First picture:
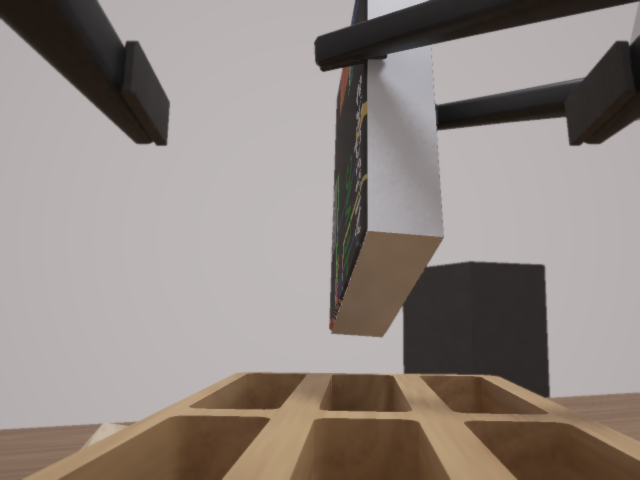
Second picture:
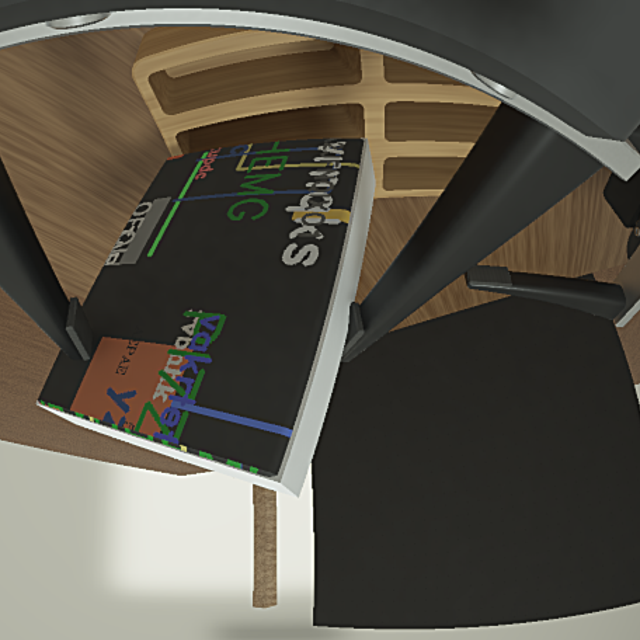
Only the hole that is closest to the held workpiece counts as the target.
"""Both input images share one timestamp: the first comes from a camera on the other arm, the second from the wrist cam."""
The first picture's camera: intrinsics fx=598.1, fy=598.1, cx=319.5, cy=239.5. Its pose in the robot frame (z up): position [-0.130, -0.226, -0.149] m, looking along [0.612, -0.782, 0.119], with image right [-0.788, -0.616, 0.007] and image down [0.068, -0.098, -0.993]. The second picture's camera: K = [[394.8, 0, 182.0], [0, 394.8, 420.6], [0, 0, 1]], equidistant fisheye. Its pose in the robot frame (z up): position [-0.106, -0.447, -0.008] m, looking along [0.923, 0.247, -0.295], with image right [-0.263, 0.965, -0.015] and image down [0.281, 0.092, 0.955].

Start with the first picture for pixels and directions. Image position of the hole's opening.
(363, 388)

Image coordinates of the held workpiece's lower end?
(376, 294)

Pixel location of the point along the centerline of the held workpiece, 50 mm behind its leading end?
(375, 169)

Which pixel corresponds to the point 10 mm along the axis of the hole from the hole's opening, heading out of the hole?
(363, 356)

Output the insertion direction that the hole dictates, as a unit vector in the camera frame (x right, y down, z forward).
[-0.01, 0.99, -0.12]

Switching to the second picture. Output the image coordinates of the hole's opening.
(272, 133)

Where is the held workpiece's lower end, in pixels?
(264, 163)

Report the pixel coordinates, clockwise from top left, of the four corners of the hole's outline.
(173, 133), (363, 102), (365, 142), (189, 169)

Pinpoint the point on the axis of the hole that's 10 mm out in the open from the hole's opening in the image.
(275, 144)

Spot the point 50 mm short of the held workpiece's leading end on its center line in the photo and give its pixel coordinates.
(225, 253)

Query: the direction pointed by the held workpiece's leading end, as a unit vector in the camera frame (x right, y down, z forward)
[0.36, -0.92, 0.17]

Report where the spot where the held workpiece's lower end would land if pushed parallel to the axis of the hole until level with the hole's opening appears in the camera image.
(256, 128)

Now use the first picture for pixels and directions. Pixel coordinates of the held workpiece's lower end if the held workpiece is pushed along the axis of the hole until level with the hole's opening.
(376, 386)

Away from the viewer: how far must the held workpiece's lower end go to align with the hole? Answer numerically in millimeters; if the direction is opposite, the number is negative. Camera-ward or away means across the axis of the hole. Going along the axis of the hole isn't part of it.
-6.6

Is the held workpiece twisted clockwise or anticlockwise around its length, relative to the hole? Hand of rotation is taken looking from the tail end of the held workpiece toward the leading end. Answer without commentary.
Anticlockwise

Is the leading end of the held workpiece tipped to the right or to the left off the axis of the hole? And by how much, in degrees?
0 degrees

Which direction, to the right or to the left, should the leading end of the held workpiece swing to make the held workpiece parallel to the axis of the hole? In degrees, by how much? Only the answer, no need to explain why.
0 degrees

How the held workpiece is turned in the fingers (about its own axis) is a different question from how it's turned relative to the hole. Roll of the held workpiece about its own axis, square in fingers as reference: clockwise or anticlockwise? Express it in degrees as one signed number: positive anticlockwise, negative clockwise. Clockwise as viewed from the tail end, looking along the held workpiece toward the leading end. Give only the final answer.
29

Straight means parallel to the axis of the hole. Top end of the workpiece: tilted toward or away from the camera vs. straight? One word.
away

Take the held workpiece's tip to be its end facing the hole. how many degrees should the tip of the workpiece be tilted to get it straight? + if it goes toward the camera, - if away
-21°

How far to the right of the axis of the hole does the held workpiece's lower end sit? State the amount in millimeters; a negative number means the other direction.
4.2

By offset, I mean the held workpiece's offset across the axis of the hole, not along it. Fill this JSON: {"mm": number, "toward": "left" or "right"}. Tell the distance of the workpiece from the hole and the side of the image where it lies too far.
{"mm": 4.2, "toward": "right"}
